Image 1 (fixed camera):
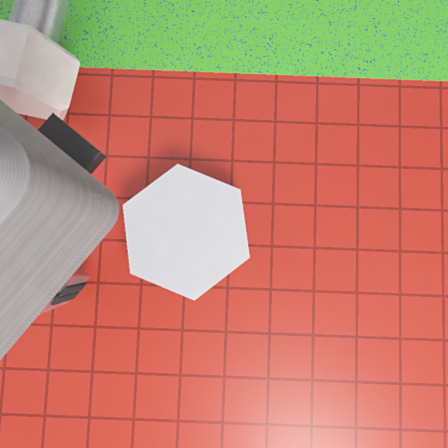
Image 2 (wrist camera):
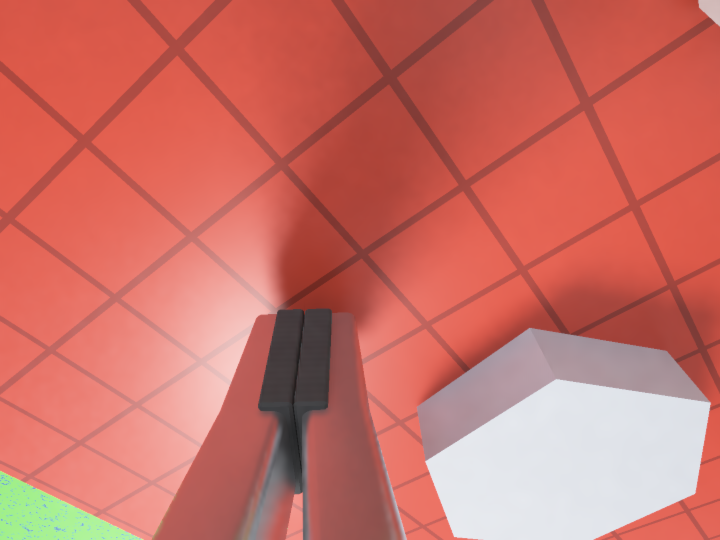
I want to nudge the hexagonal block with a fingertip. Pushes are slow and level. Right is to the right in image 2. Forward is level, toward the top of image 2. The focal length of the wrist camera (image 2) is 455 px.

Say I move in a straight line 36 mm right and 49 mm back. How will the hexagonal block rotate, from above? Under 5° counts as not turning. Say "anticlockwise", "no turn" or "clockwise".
anticlockwise

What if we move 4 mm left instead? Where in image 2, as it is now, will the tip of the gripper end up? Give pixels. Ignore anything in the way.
[290, 353]
